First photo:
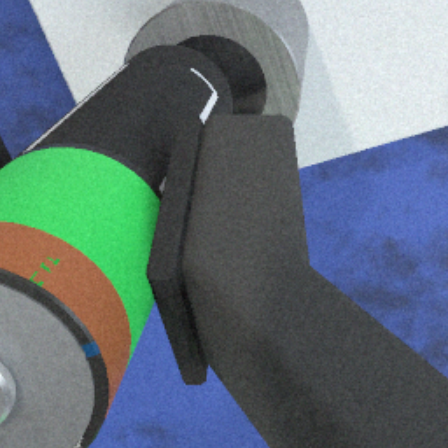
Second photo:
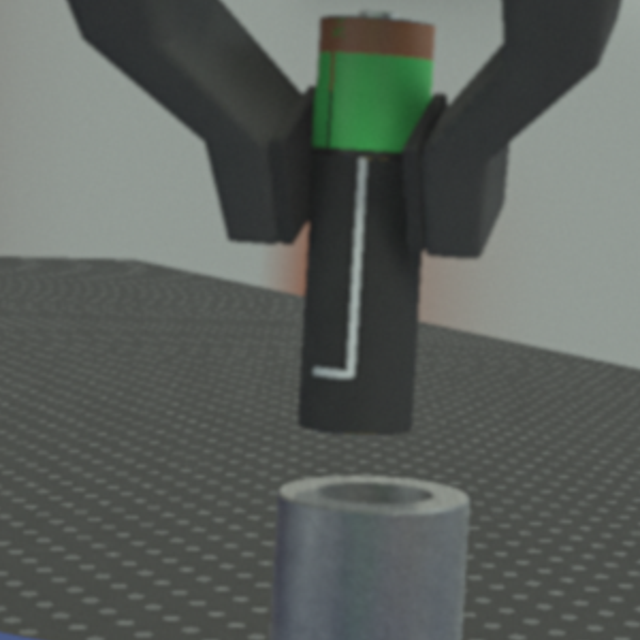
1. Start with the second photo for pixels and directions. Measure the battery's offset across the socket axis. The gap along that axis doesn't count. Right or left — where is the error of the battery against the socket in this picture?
Left
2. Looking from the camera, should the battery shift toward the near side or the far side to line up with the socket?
Near side
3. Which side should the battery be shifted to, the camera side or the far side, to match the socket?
The camera side, 2.0 mm.
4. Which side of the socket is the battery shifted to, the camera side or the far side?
The far side, 2.0 mm.
